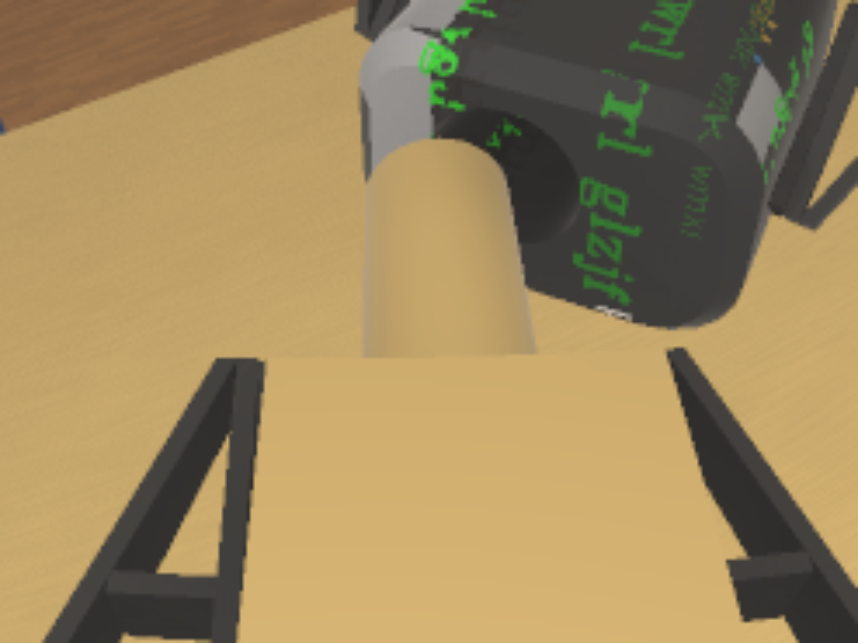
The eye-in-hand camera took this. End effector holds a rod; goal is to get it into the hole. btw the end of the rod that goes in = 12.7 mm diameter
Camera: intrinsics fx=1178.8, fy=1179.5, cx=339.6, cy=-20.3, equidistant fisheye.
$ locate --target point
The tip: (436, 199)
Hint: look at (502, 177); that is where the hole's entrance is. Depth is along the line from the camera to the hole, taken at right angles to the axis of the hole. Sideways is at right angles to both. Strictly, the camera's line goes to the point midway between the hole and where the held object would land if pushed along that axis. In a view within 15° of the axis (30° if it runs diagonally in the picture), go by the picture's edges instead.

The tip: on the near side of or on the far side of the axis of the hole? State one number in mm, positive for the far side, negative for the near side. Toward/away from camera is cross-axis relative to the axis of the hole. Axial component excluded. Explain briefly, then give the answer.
Tip at (436, 199), hole at (502, 177)
Gap along the axis ≈ 3.3 mm
Pushed straight in, it lands at (453, 177)
Its miss has a component of 28.3 px to the far side
Scale that way ≈ 7.87 px/mm
Offset = 28.3 / 7.87 = 3.6 mm
Final answer: 3.6
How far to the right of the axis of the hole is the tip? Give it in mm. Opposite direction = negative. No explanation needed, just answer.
-3.6
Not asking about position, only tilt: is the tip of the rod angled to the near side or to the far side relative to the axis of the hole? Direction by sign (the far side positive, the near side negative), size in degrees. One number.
20
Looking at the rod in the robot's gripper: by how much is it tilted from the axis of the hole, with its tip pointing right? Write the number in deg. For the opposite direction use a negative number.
-23
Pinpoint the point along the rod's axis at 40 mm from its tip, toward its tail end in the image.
(465, 564)
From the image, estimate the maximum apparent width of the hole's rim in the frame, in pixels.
166 px
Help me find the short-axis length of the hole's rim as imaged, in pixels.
117 px
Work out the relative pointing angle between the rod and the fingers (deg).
14 deg
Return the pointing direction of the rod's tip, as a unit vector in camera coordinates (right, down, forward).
[0.02, -0.40, 0.91]
